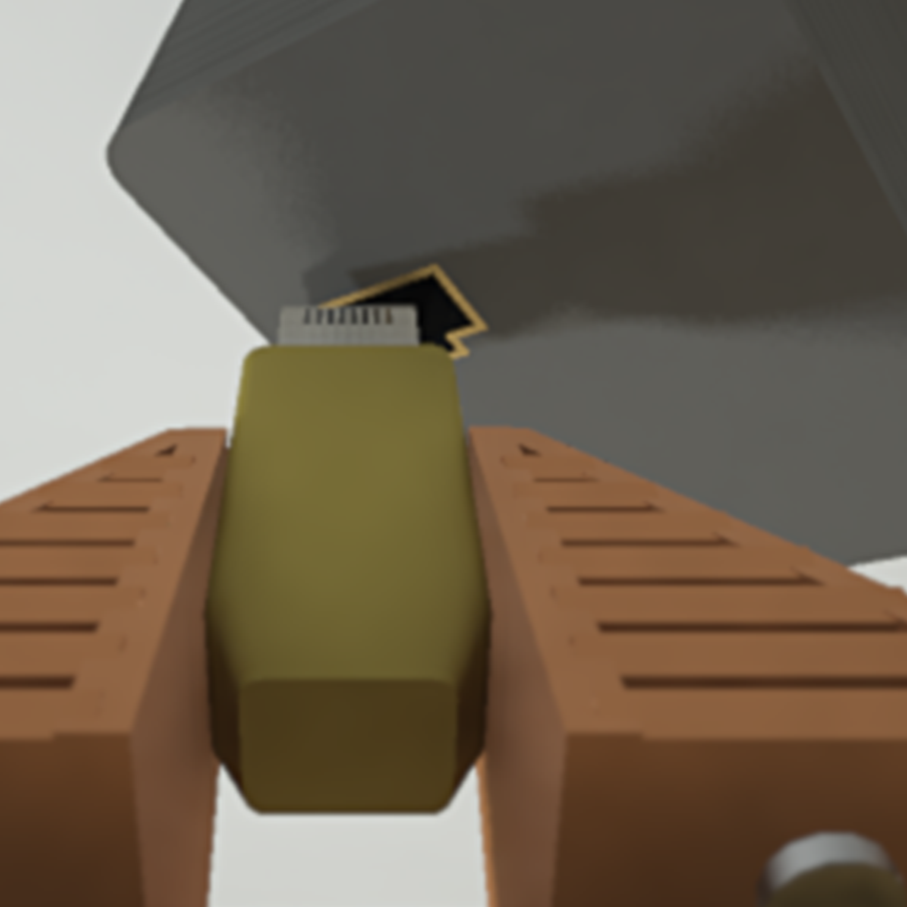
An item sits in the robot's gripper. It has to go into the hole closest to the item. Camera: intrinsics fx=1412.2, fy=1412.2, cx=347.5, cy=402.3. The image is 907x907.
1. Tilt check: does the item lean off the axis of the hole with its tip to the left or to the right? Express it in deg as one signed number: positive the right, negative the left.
-7
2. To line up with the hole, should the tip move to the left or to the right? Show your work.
Tip at x=348, y=340, hole at x=399, y=317
Gap along the axis ≈ 4.5 mm
Pushed straight in, it lands at x=358, y=304
Its miss has a component of 42.9 px to the left
Scale that way ≈ 11.03 px/mm
Offset = 42.9 / 11.03 = 3.9 mm
=> Right
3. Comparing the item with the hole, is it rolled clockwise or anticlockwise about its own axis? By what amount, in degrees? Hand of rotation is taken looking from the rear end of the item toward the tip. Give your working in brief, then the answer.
Across its tip, its midline runs from x=282, y=340 to x=413, y=340
Matched to the hole, that would run from x=294, y=373 to x=403, y=307
So it's rolled about 33° clockwise
=> 33° clockwise
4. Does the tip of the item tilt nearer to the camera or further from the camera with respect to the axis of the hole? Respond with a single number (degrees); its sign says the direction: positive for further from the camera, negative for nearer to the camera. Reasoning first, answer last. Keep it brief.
If it were straight, the item would be seen about 49° from end-on
It's seen about 25° from end-on
Its rear end leans 49 - 25 = 24° nearer to the camera, so its tip points further from the camera
=> 24
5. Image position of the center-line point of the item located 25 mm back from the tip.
x=348, y=483
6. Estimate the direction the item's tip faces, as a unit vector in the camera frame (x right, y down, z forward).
[0.00, -0.46, 0.89]
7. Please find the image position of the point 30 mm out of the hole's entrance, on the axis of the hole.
x=323, y=593
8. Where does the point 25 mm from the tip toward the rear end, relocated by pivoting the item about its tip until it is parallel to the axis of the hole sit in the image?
x=276, y=573
